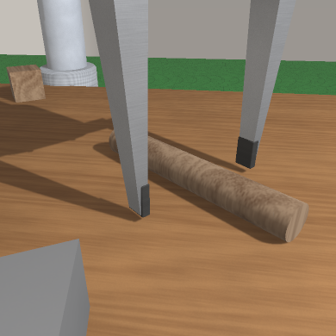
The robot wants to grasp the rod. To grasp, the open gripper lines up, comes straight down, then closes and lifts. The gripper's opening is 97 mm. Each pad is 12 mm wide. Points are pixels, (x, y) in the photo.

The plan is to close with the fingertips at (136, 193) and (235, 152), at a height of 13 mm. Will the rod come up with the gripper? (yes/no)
yes
